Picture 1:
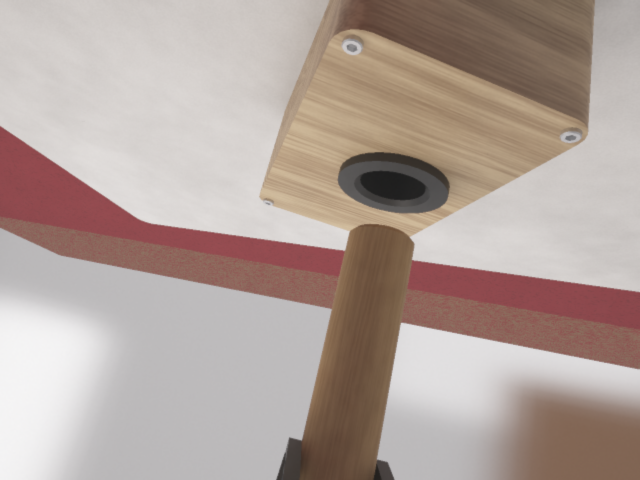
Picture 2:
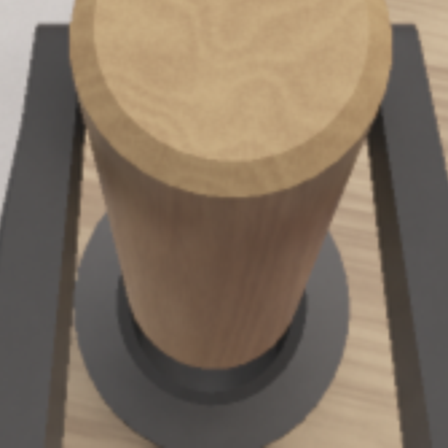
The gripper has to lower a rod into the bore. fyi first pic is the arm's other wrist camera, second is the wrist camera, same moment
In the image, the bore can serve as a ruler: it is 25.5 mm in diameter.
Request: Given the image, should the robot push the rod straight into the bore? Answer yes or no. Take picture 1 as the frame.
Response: Yes. It's lined up and straight, so guide it straight in.
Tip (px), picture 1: (382, 235)
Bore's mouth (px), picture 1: (391, 189)
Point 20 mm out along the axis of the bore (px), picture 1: (381, 237)
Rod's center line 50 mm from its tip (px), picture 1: (355, 370)
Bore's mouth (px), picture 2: (211, 299)
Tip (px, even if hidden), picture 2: (213, 274)
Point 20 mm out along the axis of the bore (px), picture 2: (213, 273)
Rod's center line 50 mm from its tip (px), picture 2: (219, 182)
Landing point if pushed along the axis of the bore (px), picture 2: (211, 299)
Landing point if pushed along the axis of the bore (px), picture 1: (391, 189)
